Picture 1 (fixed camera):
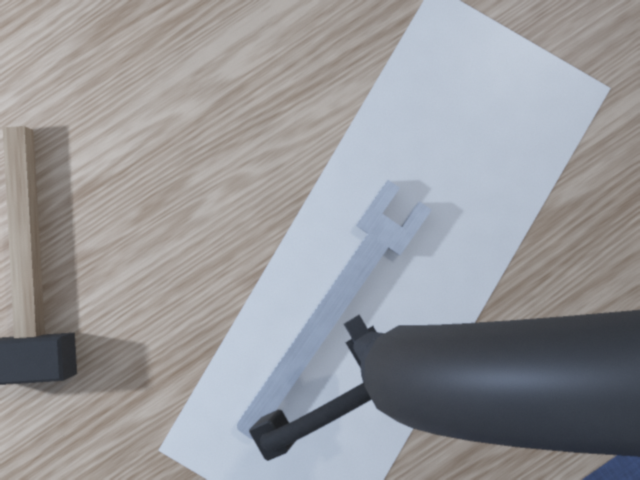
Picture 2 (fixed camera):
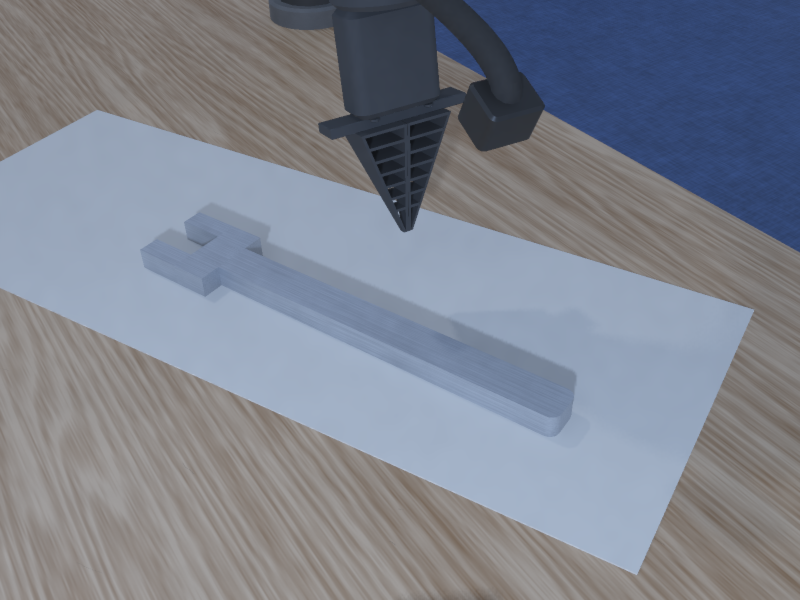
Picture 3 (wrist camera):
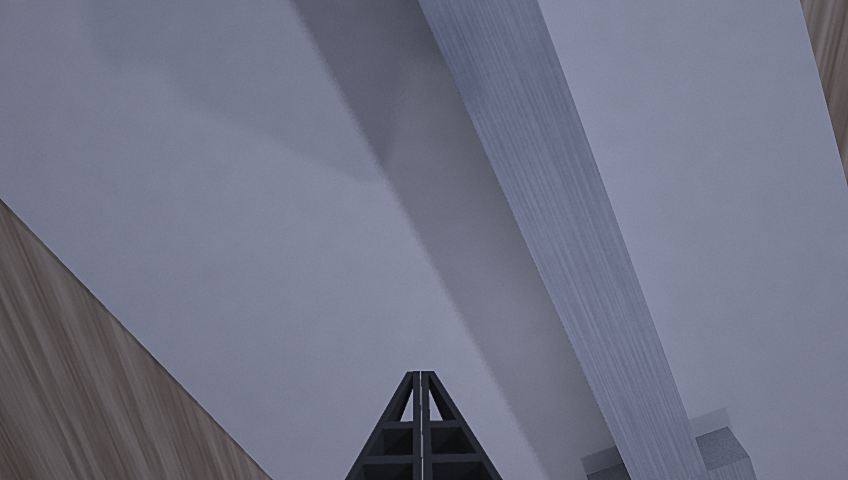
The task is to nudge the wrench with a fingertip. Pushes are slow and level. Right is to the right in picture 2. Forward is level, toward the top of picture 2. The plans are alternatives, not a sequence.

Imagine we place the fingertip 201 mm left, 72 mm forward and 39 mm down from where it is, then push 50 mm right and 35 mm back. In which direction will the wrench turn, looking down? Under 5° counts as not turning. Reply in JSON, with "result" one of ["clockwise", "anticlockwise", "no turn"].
{"result": "no turn"}

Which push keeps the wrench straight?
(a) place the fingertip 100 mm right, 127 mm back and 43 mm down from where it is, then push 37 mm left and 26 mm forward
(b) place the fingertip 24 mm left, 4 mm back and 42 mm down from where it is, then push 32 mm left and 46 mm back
(a)

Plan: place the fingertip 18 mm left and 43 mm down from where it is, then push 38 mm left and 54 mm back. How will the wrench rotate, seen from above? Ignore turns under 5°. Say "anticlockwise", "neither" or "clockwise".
clockwise
